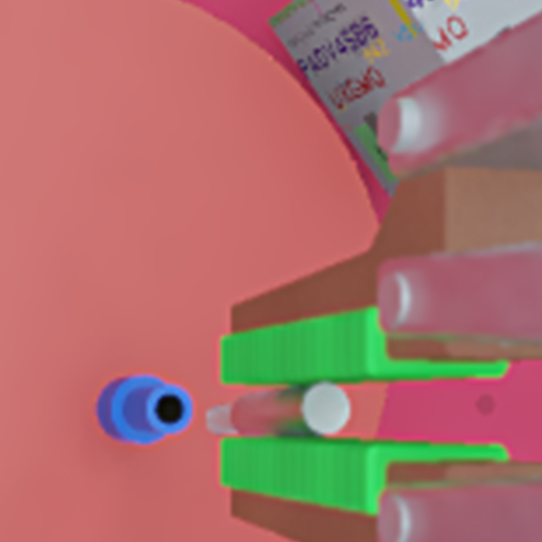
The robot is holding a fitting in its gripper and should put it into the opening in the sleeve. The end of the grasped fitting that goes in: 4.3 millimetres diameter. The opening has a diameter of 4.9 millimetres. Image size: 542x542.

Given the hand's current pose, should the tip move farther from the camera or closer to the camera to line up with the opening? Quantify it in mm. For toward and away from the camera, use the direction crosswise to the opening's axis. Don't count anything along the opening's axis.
0.6 mm farther
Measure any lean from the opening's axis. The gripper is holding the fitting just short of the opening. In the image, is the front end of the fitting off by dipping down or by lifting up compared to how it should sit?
down
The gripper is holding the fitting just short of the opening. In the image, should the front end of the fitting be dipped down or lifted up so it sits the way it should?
up
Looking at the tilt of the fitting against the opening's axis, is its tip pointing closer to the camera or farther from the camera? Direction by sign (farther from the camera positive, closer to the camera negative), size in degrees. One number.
0
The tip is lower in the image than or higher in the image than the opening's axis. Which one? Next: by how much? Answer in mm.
1.6 mm lower
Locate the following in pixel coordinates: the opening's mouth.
[169, 409]
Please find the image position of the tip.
[218, 419]
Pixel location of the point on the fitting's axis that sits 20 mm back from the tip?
[278, 413]
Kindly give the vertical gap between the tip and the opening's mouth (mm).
22.5
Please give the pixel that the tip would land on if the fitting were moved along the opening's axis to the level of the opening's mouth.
[166, 418]
